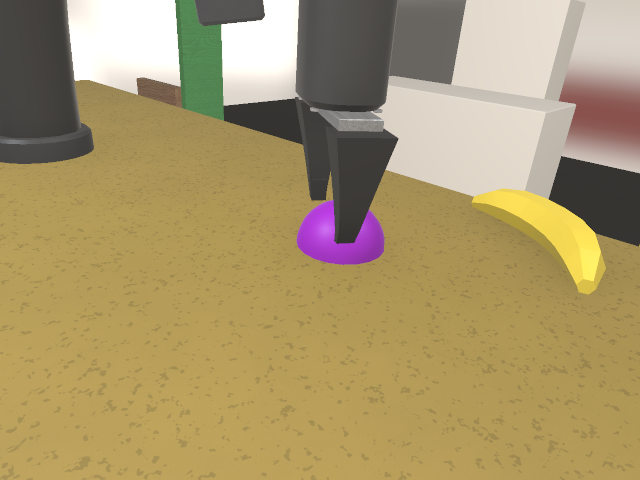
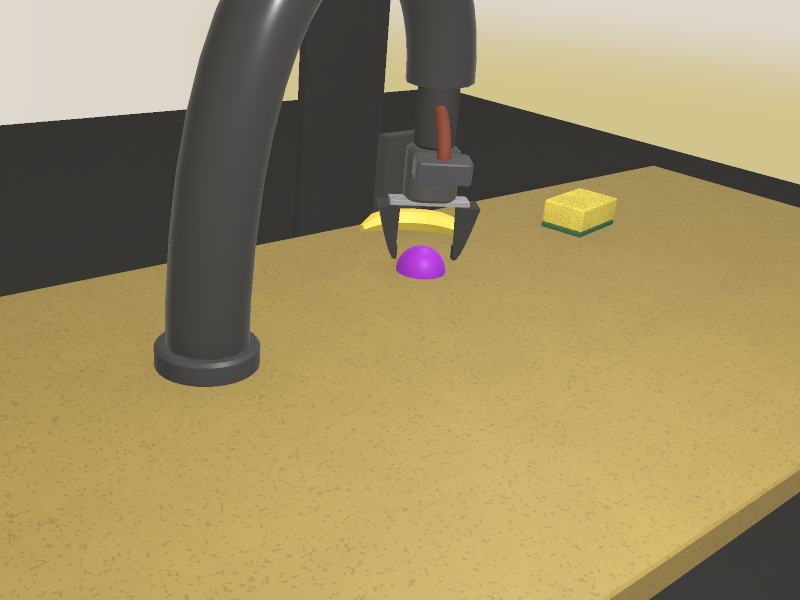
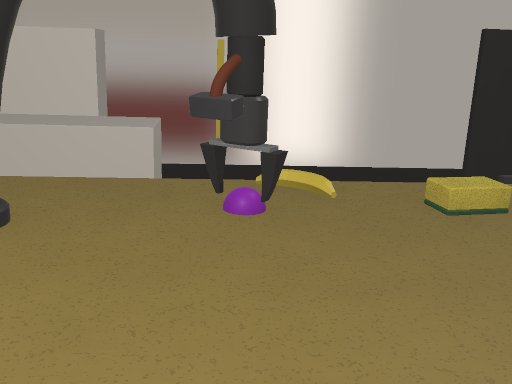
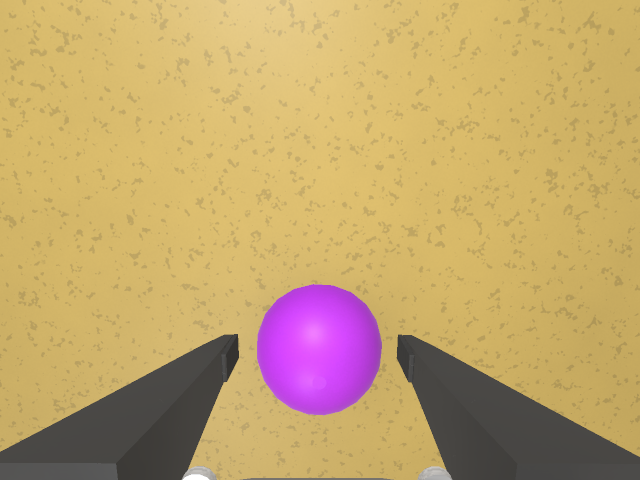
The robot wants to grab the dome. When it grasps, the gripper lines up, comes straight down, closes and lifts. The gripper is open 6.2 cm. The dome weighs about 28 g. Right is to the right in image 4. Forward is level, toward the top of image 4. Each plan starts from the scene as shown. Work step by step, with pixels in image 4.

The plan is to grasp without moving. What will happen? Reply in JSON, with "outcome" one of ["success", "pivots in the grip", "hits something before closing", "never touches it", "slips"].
Open fingertips: [238, 345] and [396, 346]
Their height above the table: 1.8 cm
Way in: clear.
The fingers overlap it by 1.0 cm from their tips.
They meet a corner or a slope.
That's too steep for friction to hold.
Answer: {"outcome": "slips"}

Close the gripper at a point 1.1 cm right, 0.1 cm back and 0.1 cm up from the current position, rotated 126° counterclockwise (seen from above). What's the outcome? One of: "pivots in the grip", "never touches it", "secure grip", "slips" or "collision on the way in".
Open fingertips: [298, 286] and [389, 406]
Their height above the table: 1.9 cm
Way in: clear.
The fingers overlap it by 0.8 cm from their tips.
They meet a corner or a slope.
That's too steep for friction to hold.
Answer: slips
